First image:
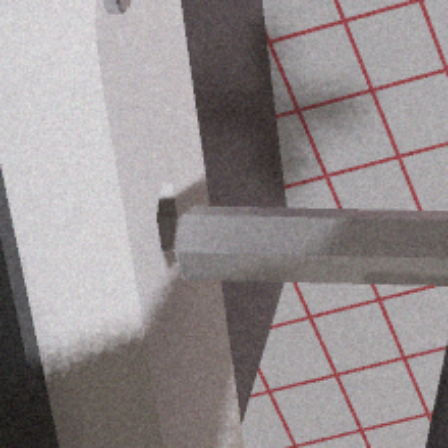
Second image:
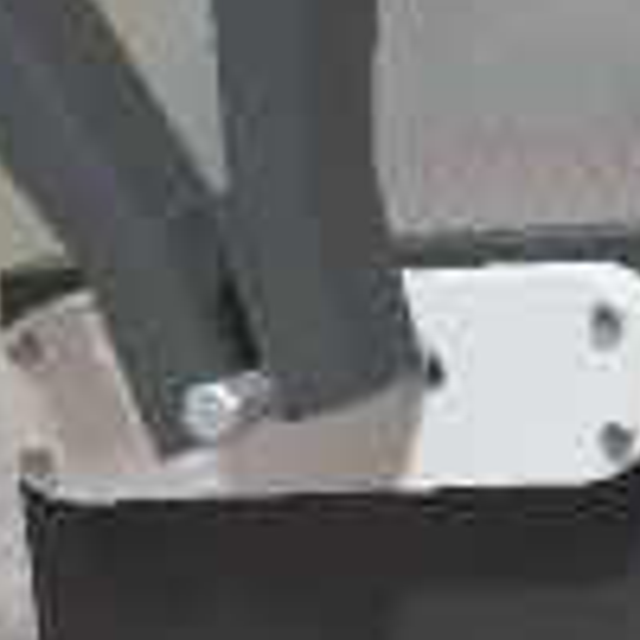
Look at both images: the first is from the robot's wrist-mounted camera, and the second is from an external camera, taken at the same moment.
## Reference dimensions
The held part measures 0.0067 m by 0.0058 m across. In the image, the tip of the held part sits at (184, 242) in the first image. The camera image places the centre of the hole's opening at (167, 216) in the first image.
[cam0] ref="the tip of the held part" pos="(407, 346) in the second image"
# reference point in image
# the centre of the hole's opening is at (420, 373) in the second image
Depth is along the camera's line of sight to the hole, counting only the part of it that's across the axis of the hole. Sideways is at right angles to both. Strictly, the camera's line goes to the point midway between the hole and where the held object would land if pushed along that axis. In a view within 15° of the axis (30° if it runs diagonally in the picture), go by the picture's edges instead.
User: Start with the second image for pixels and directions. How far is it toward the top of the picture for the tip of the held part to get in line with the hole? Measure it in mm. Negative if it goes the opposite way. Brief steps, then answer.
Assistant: Leading end at (407, 346), hole at (420, 373)
Gap along the axis ≈ 2.4 mm
Pushed straight in, it lands at (414, 342)
Its miss has a component of 30.2 px toward the top of the picture
Scale that way ≈ 8.23 px/mm
Offset = 30.2 / 8.23 = 3.7 mm
=> -3.7

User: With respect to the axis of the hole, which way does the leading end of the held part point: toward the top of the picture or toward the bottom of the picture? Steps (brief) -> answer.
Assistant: Leading end at (407, 346)
50 mm back along its center line: (227, 407)
If it were straight, that would be at (231, 436)
The difference has a component of 27.5 px toward the top of the picture
At about 9.35 px/mm, that's 27.5 / 9.35 = 2.9 mm
Its rear end leans asin(2.9 / 50) = 3° that way, so its leading end points toward the bottom of the picture
=> down

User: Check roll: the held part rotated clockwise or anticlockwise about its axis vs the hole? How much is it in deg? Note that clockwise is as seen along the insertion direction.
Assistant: anticlockwise, 12°
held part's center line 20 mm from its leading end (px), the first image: (409, 247)
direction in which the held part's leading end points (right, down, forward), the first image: [-1.00, -0.01, 0.08]
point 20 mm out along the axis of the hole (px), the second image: (356, 408)
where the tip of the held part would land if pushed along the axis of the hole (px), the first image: (157, 242)

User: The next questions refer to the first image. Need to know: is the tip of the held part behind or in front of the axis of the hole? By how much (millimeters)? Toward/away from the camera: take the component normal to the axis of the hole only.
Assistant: in front, 3.1 mm
